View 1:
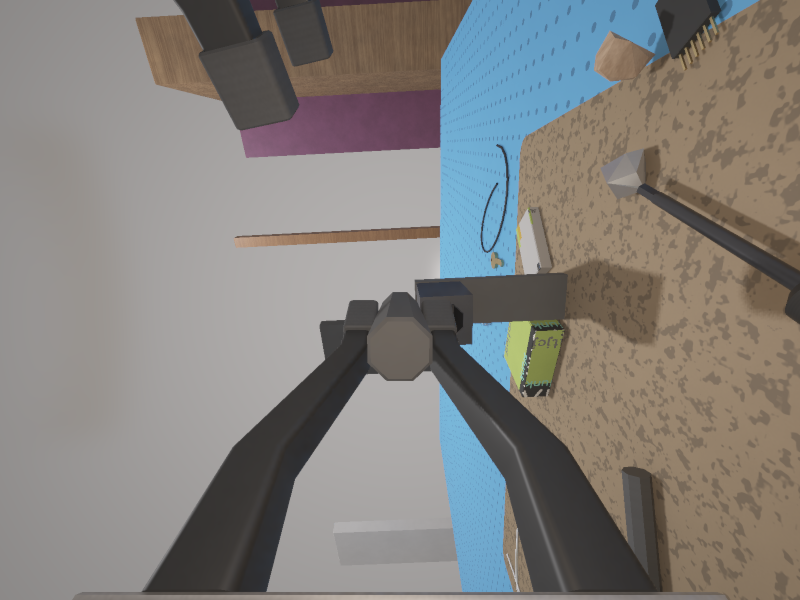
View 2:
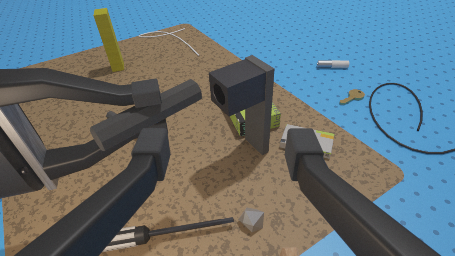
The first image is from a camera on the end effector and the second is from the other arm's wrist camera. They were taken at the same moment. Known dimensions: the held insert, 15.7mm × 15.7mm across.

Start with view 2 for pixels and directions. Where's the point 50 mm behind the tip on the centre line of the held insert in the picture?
(132, 121)
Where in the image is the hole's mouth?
(218, 94)
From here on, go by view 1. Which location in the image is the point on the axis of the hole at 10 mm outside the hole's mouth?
(449, 327)
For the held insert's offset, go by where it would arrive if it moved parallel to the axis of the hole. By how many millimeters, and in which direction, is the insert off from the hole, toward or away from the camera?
21.5 mm toward the camera
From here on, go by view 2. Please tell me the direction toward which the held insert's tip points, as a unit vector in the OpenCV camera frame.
[0.75, -0.47, 0.48]
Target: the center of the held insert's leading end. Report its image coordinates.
(195, 89)
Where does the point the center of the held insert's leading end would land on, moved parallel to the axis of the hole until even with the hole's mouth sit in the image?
(228, 76)
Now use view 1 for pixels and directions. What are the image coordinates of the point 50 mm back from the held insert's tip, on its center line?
(399, 330)
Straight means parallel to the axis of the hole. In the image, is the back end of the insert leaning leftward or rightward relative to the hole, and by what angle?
Rightward, 2.0°
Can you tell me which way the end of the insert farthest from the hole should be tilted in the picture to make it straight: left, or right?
Left
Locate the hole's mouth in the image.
(446, 321)
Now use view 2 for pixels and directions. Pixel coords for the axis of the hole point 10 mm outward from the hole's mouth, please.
(208, 98)
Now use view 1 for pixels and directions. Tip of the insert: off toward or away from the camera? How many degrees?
Away, 7.9°
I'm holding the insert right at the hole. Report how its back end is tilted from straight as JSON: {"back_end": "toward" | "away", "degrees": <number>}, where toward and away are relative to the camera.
{"back_end": "toward", "degrees": 7.9}
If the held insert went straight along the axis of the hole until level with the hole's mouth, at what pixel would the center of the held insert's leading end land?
(399, 294)
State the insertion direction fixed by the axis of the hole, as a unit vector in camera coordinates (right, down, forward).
[0.00, -0.25, 0.97]
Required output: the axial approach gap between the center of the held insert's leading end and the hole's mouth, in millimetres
27.9 mm
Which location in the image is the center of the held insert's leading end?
(400, 308)
